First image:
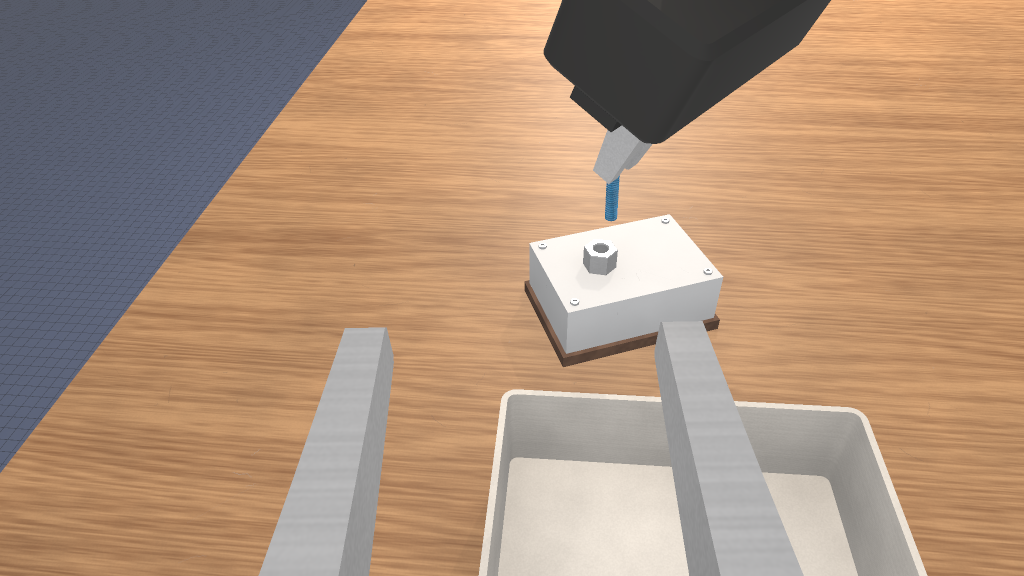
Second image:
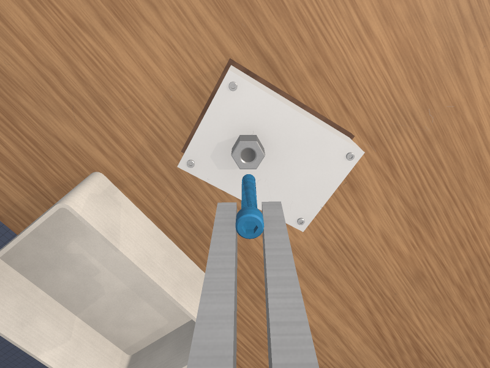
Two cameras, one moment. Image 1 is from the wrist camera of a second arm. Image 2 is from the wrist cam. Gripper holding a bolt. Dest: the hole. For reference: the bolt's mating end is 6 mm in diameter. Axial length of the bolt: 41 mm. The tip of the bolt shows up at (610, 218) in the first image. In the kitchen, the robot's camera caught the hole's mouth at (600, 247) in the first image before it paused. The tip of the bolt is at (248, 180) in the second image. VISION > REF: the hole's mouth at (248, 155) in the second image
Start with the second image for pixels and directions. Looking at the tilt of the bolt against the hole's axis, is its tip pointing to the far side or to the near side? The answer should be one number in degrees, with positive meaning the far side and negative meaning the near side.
2
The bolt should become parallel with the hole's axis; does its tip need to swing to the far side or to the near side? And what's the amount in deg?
near side, 2°
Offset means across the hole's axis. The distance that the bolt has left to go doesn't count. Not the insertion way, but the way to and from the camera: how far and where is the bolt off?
4 mm too far from the camera
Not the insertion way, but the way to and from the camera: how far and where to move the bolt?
4 mm closer to the camera
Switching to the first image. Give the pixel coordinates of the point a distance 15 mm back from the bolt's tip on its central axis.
(612, 190)
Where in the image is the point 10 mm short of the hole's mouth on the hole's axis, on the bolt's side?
(602, 231)
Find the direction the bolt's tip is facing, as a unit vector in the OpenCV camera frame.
[0.04, 0.77, 0.63]
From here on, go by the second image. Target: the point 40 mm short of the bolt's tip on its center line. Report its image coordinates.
(249, 226)
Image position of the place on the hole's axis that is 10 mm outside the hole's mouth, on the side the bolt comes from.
(248, 163)
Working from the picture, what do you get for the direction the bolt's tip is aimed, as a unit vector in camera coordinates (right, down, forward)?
[0.00, -0.38, 0.92]
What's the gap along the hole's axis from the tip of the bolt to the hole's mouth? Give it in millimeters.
20 mm
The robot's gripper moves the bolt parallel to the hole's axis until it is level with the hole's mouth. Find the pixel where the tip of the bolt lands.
(248, 163)
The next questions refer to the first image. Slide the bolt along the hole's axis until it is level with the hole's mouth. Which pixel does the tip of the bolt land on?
(607, 251)
